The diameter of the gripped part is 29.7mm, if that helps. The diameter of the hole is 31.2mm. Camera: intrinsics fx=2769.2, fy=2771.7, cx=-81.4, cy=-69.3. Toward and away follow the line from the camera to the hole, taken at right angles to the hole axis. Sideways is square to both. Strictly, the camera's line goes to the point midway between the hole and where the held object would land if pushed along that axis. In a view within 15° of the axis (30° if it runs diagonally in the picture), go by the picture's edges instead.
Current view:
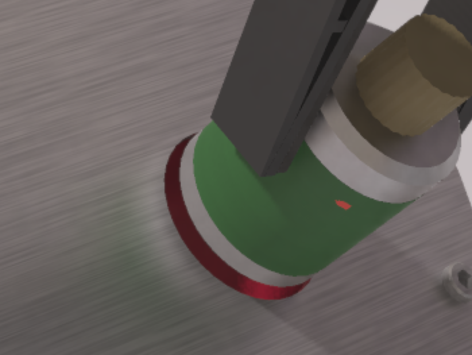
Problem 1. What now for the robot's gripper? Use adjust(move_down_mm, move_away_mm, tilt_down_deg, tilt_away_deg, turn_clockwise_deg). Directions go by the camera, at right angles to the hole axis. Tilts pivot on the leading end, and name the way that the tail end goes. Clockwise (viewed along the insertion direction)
adjust(0.0, 0.0, 0, 0, 0)
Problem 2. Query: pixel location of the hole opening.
[242, 214]
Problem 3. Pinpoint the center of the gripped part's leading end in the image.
[247, 210]
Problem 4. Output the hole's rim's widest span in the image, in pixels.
191 px
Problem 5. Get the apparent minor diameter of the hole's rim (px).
124 px
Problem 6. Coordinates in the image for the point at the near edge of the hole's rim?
[192, 253]
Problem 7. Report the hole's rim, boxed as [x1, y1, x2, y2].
[164, 131, 318, 299]
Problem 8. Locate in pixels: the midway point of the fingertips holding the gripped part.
[330, 137]
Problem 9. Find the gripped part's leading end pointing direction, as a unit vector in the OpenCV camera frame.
[-0.51, 0.54, 0.67]
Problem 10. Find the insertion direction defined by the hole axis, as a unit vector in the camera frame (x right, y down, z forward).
[-0.51, 0.54, 0.67]
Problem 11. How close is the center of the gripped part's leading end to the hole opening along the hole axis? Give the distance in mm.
1 mm
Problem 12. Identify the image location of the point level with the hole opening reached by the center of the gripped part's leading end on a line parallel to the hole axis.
[242, 214]
